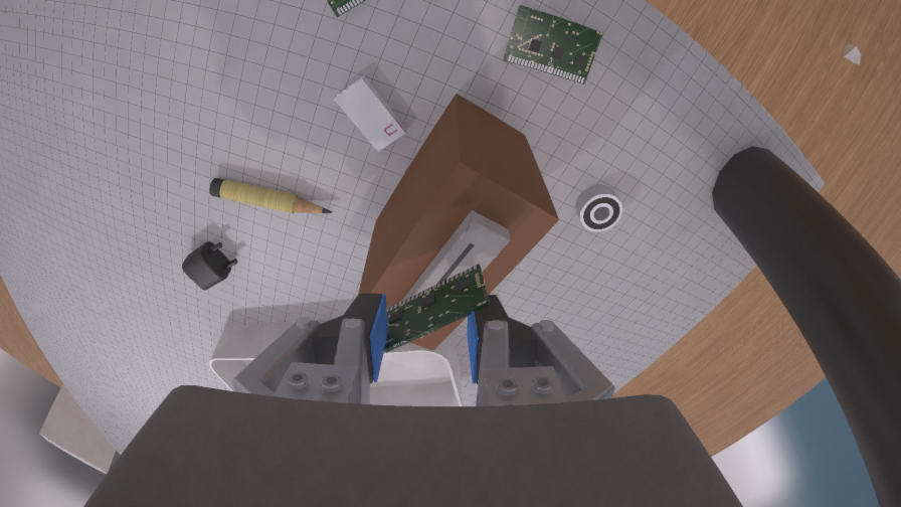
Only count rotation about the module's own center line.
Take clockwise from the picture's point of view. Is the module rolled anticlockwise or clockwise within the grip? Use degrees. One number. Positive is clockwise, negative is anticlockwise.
-29
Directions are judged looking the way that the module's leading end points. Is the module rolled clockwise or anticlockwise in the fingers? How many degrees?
Anticlockwise, 29°
